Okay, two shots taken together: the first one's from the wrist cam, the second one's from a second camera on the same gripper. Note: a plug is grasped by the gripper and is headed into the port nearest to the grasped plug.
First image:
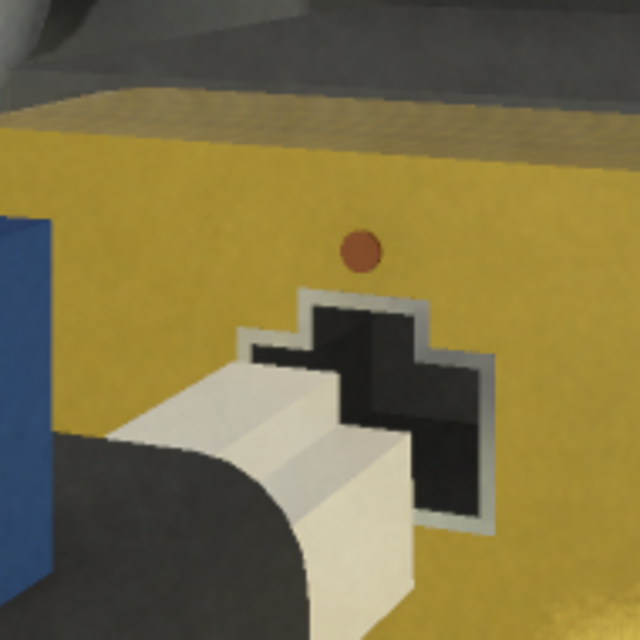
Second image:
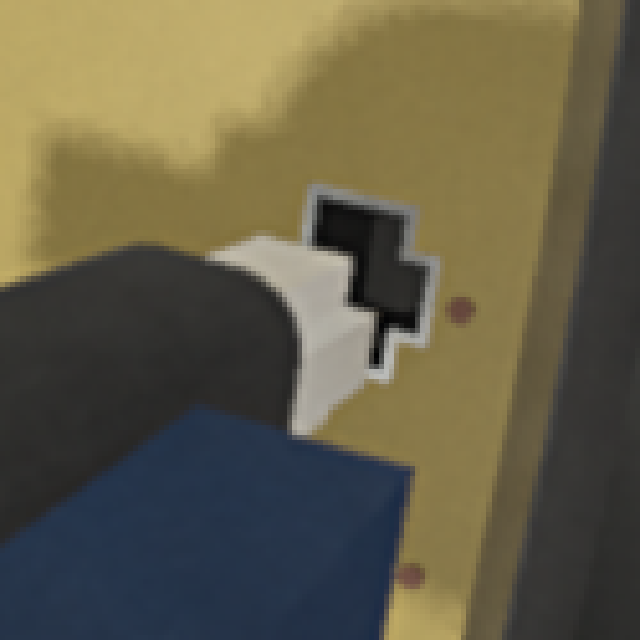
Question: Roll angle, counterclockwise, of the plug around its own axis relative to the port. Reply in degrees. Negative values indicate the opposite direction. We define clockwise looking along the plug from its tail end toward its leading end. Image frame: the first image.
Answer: 0
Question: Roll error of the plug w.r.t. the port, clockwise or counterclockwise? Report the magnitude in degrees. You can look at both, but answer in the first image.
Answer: 0°
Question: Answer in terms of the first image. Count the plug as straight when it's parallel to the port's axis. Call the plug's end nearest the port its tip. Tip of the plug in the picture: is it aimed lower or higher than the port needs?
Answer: higher
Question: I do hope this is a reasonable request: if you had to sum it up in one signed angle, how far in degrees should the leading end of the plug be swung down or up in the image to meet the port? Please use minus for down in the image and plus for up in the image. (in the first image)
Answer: -3°
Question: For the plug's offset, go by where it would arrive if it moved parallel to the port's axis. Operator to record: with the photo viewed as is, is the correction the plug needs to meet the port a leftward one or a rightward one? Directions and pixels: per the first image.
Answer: Leftward
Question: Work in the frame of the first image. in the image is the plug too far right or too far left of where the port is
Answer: too far right
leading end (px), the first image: (290, 491)
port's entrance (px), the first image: (362, 428)
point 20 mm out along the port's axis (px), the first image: (159, 554)
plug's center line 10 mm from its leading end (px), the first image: (180, 572)
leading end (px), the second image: (294, 328)
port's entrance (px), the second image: (350, 283)
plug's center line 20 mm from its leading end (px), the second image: (142, 409)
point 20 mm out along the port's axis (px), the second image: (236, 353)
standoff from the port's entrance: 10 mm
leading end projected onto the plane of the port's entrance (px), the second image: (346, 295)
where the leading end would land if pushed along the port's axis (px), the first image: (381, 433)
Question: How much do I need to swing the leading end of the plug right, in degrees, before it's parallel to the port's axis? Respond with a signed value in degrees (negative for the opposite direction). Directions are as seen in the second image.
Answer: -2
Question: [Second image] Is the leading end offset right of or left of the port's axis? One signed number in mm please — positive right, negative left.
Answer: 0
